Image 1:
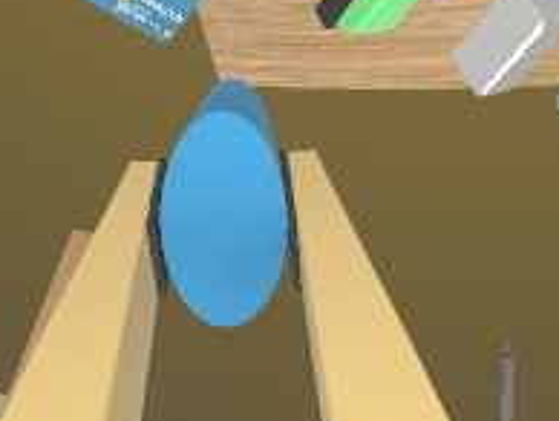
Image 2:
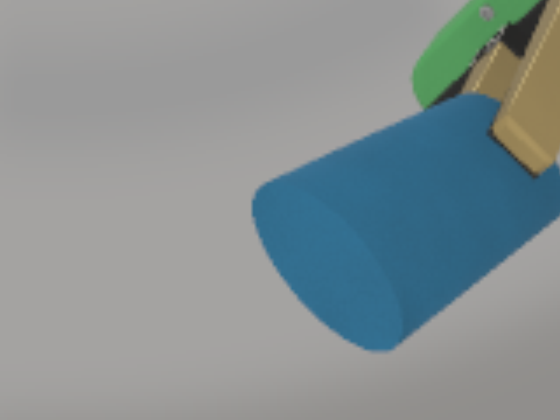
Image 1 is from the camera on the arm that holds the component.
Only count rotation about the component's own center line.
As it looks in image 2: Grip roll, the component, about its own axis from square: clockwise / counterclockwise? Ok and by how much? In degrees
4.1 deg counterclockwise
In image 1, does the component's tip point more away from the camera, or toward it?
away
